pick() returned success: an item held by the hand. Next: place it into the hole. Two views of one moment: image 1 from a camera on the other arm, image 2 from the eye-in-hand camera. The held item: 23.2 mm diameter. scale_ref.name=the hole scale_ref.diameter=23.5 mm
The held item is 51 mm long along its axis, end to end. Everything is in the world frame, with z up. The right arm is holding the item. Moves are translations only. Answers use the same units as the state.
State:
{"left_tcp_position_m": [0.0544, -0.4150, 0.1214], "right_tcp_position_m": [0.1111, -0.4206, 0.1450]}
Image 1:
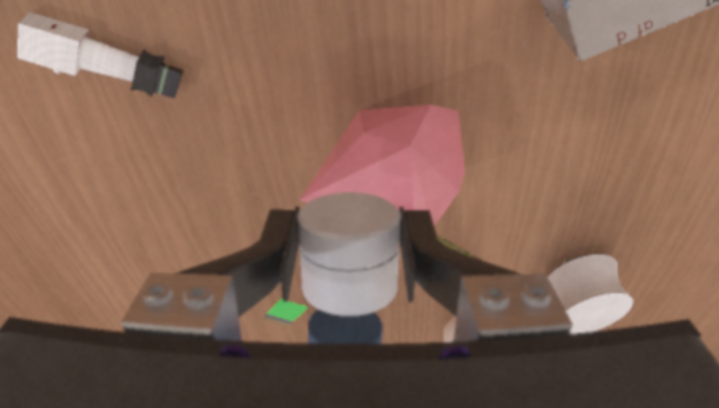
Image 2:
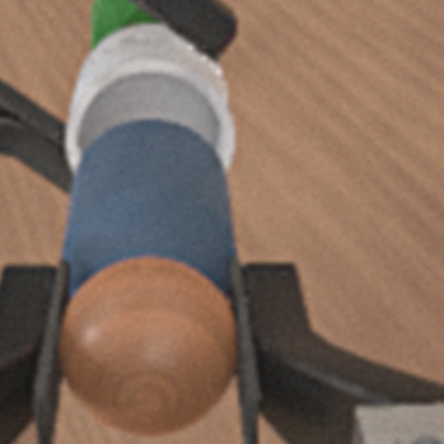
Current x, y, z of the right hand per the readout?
[0.1111, -0.4206, 0.1450]
